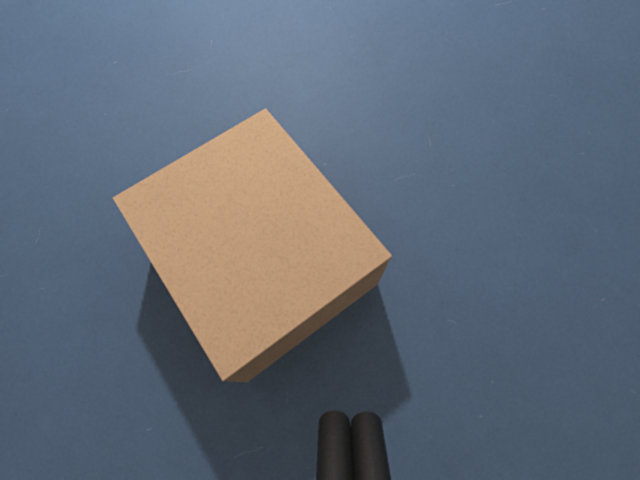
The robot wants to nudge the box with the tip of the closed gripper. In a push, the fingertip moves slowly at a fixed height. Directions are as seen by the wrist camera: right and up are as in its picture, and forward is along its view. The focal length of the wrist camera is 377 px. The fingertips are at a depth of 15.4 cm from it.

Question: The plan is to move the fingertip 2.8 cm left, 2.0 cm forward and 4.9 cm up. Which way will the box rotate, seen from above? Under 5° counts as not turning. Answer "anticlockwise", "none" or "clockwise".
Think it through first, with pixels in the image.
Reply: The push goes from [350, 427] to [286, 299].
In the image, it goes mostly up.
The center of mass is at [256, 244]. Projected to the push's height, it's at [251, 234].
The push's line passes through the center of mass.
Pushing up, through the center of mass, slides it with almost no turn.
Answer: none

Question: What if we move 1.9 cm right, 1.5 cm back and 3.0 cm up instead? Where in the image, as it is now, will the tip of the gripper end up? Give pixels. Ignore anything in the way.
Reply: [403, 366]

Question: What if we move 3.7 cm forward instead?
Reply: [345, 391]
